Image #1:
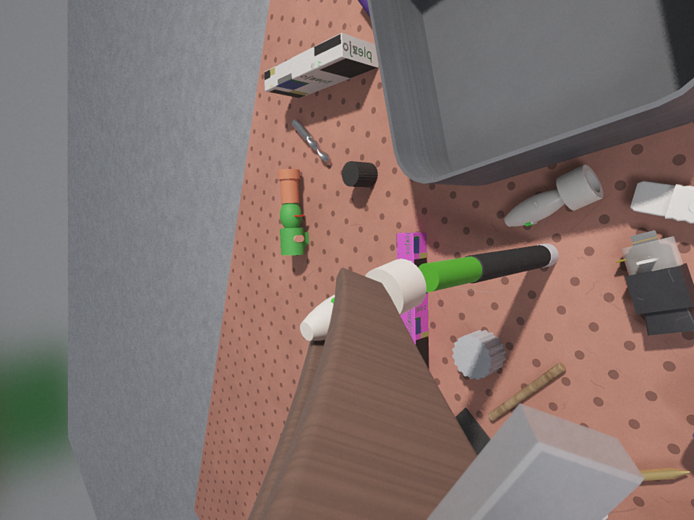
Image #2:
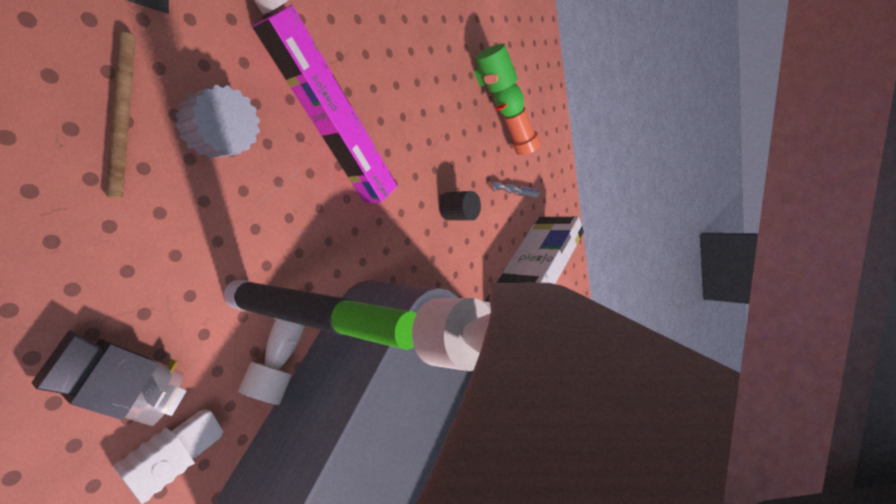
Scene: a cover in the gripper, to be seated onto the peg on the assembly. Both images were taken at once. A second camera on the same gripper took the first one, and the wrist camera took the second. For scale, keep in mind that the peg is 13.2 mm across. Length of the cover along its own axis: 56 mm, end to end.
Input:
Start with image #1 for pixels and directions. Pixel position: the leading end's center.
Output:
[405, 283]
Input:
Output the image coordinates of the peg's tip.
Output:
[426, 277]
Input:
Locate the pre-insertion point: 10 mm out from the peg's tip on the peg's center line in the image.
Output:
[412, 280]
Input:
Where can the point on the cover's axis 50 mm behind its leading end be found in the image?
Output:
[320, 324]
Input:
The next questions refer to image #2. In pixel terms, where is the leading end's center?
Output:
[438, 331]
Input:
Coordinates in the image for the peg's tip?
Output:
[409, 330]
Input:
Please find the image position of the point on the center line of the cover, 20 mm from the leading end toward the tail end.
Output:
[481, 334]
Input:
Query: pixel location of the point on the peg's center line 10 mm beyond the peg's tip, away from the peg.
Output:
[429, 335]
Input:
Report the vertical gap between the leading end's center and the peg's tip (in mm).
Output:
13.2 mm
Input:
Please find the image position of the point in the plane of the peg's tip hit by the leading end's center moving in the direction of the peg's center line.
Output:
[410, 325]
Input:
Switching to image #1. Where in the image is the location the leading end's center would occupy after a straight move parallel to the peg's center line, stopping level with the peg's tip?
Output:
[424, 279]
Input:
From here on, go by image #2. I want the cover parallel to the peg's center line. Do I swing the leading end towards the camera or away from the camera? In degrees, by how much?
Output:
towards, 9°
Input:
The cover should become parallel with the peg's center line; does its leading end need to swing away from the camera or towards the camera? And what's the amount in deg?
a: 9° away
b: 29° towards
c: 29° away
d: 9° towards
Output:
d
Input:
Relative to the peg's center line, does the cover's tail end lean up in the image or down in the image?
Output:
up
